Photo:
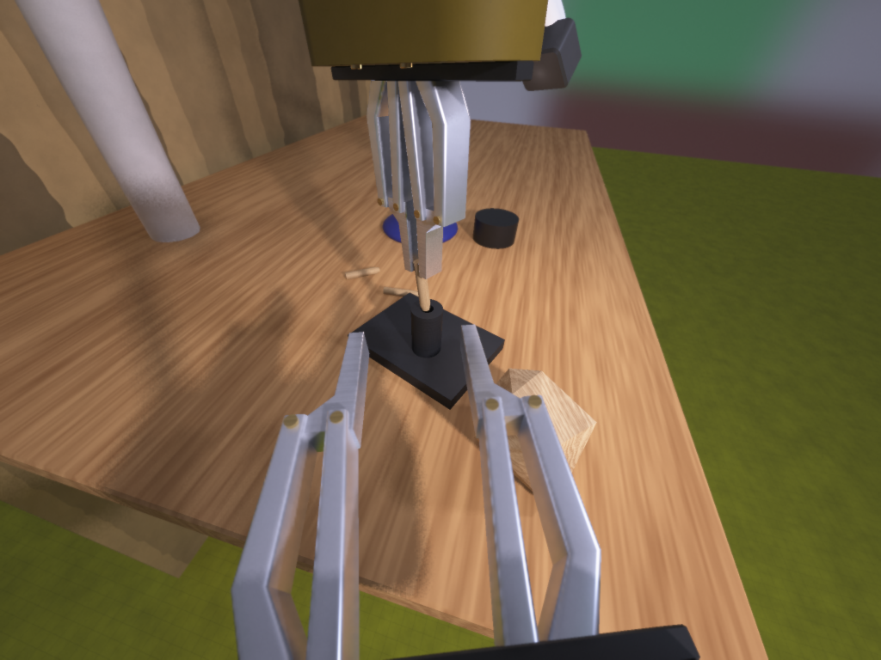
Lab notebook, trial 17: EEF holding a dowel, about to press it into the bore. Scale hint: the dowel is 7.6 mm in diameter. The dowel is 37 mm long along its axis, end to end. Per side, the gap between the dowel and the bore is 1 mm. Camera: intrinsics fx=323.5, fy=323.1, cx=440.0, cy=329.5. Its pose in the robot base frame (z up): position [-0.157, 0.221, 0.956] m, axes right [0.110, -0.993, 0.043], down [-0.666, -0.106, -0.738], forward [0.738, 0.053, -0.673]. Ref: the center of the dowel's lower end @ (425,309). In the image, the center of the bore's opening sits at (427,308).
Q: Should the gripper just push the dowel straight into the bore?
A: Not yet. Swing the dowel's top 8 degrees right and 8 degrees towards the camera, pivoting on its lower end. Move the dowel 0.9 mm right and 1.7 mm away from the camera. Then push it straight in.
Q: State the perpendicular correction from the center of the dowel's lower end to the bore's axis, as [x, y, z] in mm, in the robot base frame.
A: [1.8, -0.7, 0.0]
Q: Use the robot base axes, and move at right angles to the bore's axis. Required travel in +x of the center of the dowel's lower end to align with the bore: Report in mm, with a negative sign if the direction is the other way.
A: 1.8
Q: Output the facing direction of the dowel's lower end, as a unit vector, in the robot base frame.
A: [-0.12, -0.15, -0.98]
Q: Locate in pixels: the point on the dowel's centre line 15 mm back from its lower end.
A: (423,290)
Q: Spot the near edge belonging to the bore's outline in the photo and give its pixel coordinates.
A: (427,312)
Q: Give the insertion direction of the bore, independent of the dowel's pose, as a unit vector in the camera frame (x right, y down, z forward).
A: [-0.04, 0.74, 0.67]
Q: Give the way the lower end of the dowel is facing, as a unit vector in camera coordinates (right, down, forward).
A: [0.09, 0.82, 0.56]
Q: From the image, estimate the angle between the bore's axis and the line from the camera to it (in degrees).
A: 51
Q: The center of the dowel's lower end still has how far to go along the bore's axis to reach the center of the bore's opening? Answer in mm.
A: 0.6 mm
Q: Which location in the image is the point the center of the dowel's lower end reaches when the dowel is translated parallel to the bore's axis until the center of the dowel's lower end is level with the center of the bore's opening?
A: (425,309)
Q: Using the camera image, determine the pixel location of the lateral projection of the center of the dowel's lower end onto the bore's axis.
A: (427,307)
